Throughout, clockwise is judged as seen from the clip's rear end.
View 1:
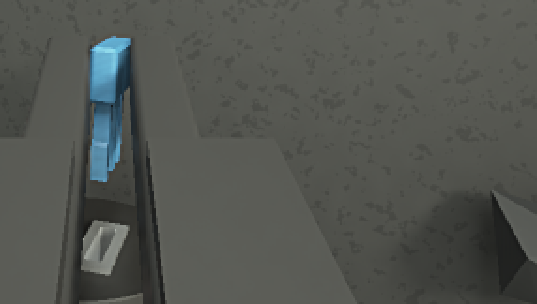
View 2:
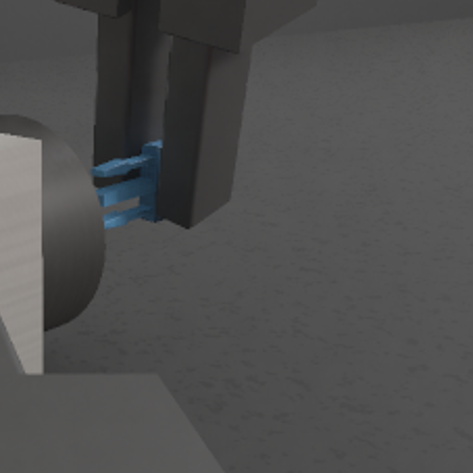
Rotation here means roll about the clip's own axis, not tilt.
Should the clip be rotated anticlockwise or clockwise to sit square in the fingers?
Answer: Anticlockwise
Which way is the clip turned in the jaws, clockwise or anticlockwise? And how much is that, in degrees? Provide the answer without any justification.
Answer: Clockwise, 13 deg
